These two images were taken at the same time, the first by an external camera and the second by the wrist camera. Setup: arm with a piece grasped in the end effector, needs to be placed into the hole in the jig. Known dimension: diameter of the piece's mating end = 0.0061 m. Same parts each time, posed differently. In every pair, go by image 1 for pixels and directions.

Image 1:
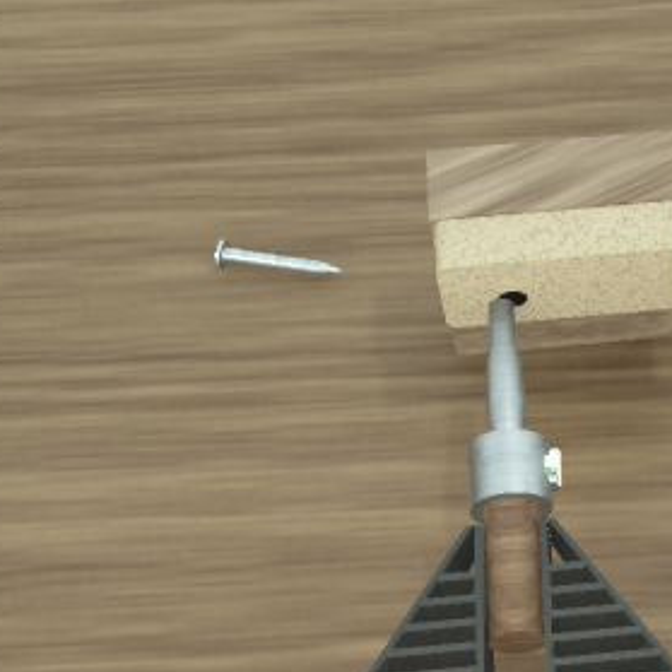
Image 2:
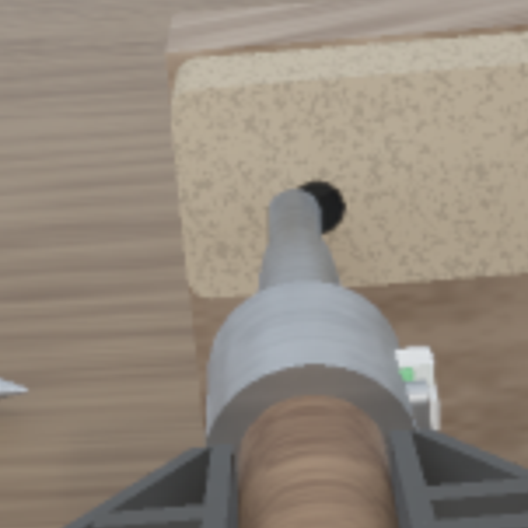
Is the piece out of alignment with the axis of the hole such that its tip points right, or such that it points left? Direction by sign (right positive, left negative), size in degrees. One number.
0
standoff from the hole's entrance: 1.4 mm

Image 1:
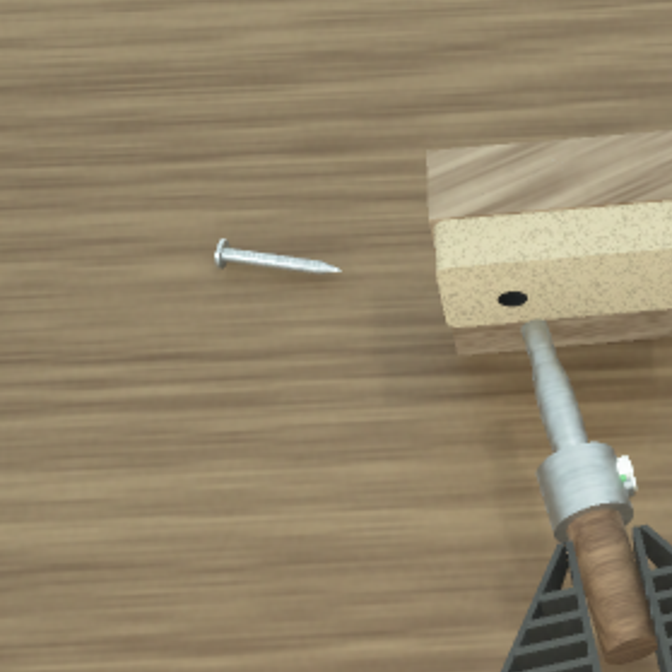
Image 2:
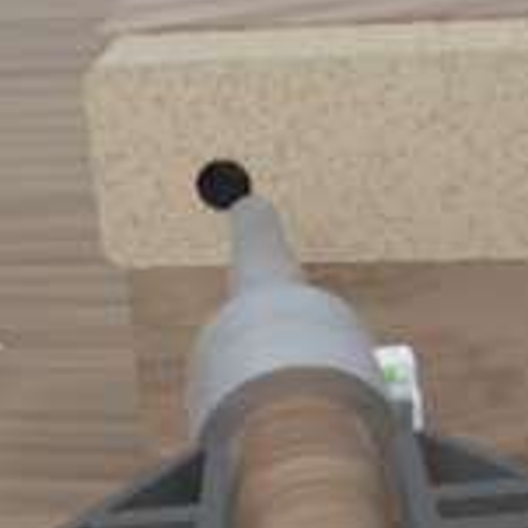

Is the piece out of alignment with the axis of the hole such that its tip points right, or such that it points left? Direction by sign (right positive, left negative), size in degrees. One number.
-12
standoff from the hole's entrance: 6.7 mm

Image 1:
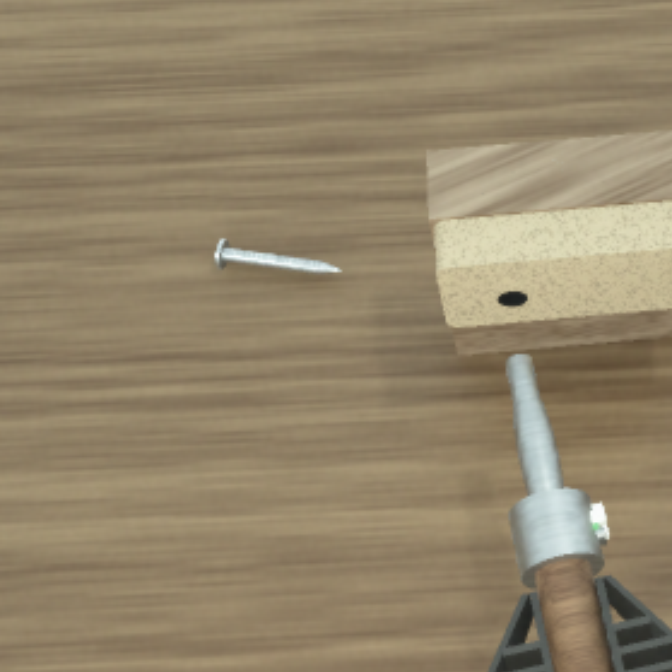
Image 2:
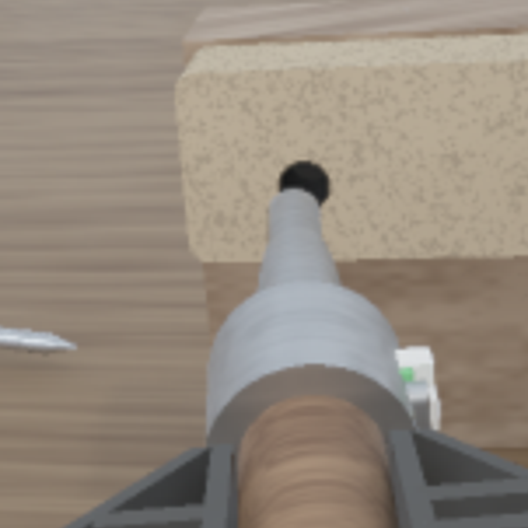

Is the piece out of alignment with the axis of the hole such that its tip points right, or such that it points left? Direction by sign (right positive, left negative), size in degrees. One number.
-8
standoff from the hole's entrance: 18.1 mm
